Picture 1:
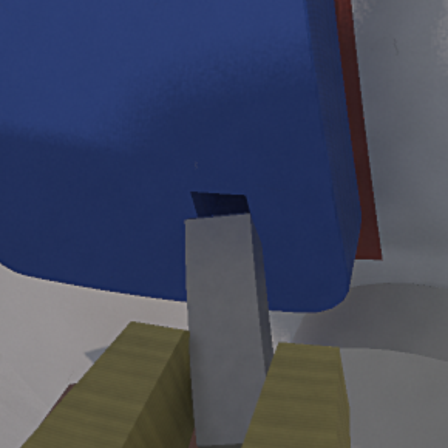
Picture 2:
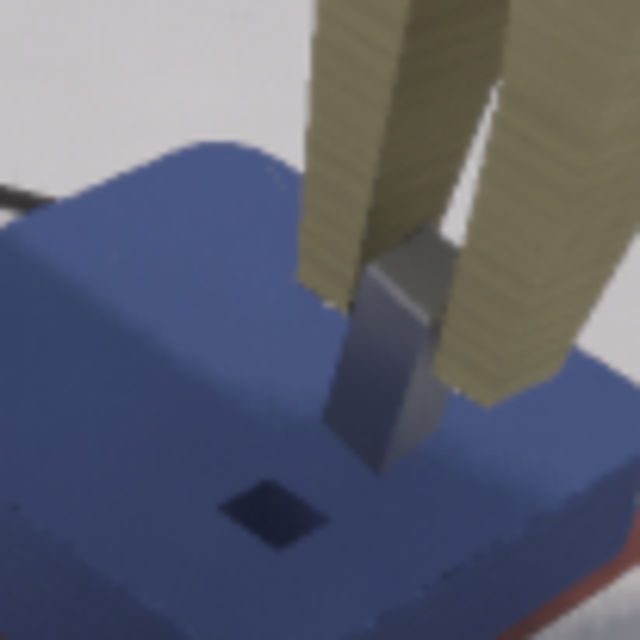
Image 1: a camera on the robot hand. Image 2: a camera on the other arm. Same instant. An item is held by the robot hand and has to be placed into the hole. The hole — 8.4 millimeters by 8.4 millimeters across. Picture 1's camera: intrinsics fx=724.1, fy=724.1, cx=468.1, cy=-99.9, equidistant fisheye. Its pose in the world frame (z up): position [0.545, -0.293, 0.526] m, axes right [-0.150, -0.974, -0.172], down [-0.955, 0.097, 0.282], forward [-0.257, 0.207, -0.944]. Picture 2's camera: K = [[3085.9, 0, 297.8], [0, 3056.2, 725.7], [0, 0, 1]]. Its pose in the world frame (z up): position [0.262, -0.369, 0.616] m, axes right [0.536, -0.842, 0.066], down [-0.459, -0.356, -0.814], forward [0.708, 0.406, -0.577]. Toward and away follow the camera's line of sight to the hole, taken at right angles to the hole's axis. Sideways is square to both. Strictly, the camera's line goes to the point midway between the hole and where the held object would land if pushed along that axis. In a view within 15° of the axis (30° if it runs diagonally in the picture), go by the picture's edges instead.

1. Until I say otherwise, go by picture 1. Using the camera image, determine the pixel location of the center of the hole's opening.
(223, 215)

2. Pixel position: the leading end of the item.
(224, 228)

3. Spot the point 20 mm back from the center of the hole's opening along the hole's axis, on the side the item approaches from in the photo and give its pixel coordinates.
(181, 317)

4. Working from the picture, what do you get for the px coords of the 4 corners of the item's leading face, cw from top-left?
(190, 217), (245, 212), (256, 238), (204, 243)

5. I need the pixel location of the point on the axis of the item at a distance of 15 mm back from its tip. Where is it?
(232, 339)

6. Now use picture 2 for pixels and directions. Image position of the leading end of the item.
(378, 428)

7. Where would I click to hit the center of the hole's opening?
(273, 514)

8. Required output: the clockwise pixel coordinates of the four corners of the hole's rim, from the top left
(214, 507), (269, 477), (332, 520), (278, 552)

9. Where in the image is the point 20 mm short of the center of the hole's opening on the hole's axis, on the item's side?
(315, 350)

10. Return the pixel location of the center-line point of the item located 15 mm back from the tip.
(403, 350)

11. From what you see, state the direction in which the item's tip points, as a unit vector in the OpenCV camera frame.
[-0.13, 0.40, 0.91]

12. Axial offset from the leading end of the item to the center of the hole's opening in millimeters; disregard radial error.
10.5 mm

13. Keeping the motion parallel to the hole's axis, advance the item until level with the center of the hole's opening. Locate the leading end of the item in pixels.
(355, 511)

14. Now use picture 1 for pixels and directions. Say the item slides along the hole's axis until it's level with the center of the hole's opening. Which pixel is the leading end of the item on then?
(245, 178)

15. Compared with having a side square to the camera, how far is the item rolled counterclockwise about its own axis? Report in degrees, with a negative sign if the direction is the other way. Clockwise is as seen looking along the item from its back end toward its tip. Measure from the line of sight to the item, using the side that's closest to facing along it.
11.3

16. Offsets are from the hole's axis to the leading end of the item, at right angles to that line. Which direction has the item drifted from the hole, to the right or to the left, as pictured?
It has drifted to the right.

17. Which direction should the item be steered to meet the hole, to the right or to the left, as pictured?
It should be steered to the left.

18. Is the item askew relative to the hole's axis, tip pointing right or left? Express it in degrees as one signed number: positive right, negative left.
-21.4

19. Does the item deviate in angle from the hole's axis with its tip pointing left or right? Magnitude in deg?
21.4 degrees left

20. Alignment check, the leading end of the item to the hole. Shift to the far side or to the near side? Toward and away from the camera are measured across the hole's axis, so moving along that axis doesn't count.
far side

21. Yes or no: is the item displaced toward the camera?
Yes

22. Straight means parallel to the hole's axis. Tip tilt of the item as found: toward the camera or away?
As found, the tip is tilted 12.1° toward the camera.

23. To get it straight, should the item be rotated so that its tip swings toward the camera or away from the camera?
Away from the camera

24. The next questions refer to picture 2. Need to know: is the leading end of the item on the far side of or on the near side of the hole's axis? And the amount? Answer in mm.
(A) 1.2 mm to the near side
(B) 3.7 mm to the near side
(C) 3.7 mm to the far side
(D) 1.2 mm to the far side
C

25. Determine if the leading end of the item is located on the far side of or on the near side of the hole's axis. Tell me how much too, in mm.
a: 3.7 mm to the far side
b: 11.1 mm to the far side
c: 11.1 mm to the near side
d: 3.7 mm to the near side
a
